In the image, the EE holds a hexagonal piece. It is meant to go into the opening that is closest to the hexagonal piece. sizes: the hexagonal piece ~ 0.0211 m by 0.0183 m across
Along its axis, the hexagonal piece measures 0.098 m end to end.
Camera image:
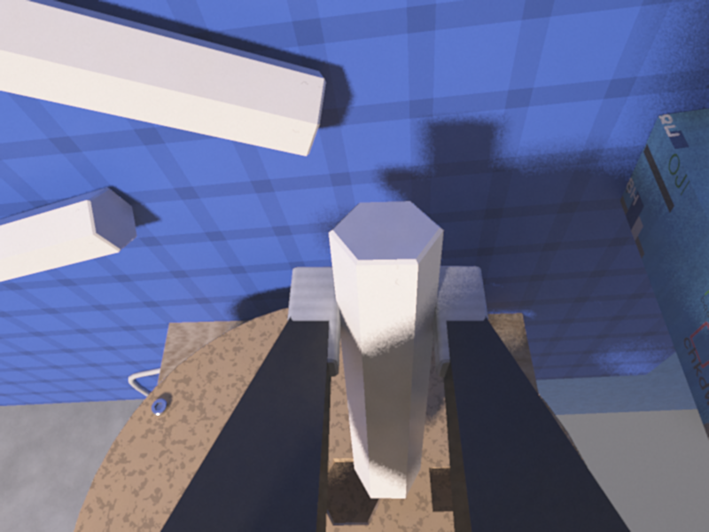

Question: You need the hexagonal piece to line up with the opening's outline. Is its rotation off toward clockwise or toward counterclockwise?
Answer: It's off toward clockwise.

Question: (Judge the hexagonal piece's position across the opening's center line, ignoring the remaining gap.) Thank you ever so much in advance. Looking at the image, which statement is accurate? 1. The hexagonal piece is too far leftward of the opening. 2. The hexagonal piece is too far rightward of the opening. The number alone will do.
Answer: 2

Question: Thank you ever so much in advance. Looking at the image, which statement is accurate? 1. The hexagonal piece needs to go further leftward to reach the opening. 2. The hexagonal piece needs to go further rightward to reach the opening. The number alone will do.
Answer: 1

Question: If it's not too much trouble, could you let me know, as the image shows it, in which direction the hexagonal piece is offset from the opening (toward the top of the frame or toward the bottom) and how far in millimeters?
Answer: Toward the top of the frame, 5.1 mm

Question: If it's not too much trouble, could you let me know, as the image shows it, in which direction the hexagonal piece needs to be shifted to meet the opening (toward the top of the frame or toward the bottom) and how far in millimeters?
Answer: Toward the bottom of the frame, 5.1 mm

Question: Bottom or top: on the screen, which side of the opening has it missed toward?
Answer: top

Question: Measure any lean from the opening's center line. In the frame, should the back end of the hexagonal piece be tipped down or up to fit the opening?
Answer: down

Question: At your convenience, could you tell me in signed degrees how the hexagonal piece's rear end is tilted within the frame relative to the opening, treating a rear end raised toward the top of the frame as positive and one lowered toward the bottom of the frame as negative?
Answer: +17.0°
